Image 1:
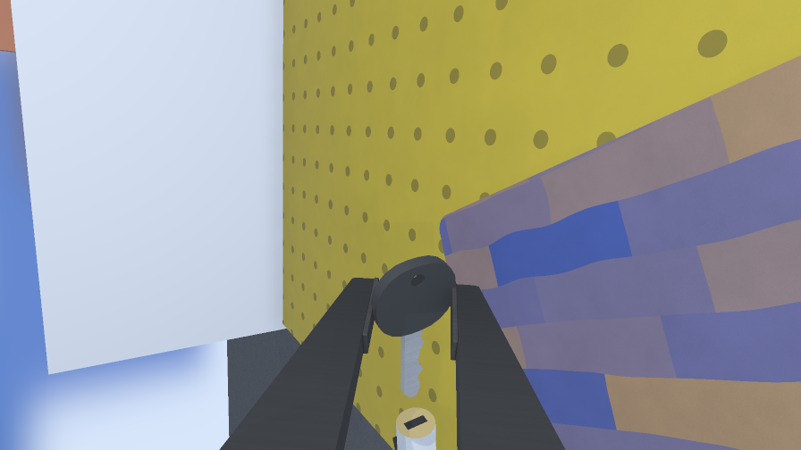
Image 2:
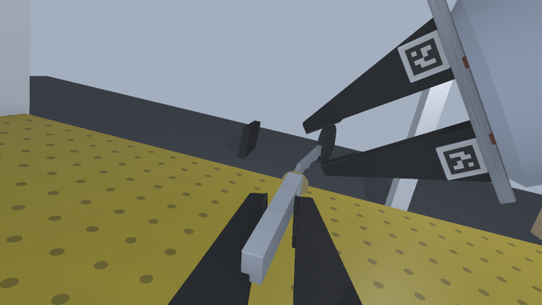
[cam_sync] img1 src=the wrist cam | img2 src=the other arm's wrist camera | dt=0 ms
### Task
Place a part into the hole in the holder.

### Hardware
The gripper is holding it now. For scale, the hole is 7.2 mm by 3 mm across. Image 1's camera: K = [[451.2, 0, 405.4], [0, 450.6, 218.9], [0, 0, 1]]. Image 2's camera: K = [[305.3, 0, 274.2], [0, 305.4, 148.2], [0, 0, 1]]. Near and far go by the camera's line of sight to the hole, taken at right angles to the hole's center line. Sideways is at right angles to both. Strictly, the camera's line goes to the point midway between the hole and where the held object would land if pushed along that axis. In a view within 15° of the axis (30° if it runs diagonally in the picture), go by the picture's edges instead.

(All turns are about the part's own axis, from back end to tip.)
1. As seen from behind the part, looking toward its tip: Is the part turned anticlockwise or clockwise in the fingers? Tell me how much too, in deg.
anticlockwise, 31°
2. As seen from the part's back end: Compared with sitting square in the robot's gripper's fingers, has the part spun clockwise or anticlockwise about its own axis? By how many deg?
anticlockwise, 31°
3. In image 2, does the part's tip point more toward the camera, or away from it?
toward
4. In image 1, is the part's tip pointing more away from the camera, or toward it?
away
